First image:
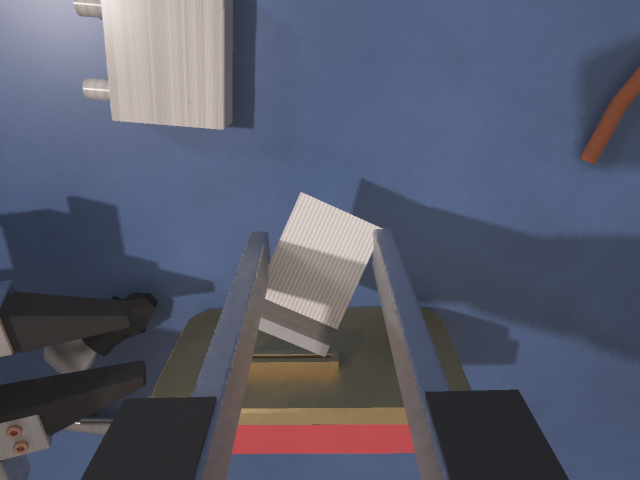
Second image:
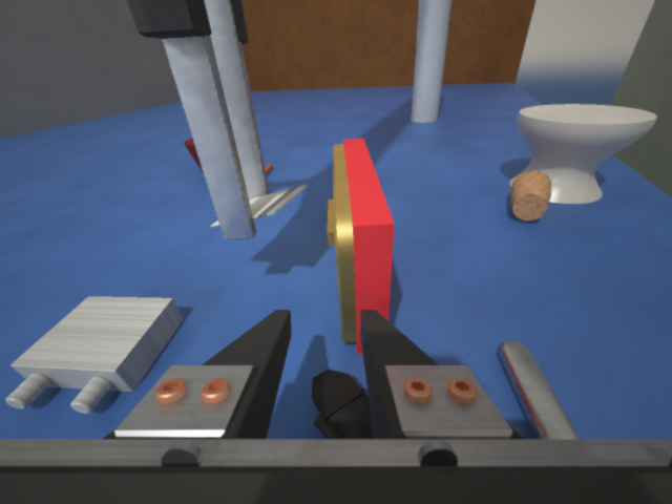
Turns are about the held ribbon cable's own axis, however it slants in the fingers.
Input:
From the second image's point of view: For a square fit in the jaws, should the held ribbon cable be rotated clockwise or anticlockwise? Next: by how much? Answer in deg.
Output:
Anticlockwise, 5 degrees
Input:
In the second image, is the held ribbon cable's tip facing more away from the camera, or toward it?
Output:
Toward
